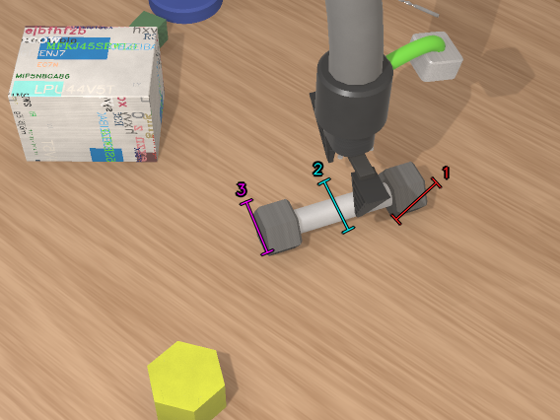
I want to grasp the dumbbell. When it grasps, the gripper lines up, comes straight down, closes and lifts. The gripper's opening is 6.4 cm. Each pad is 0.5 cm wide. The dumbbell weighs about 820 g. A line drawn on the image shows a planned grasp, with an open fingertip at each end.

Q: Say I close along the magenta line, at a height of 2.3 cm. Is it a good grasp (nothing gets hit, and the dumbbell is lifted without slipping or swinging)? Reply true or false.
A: false
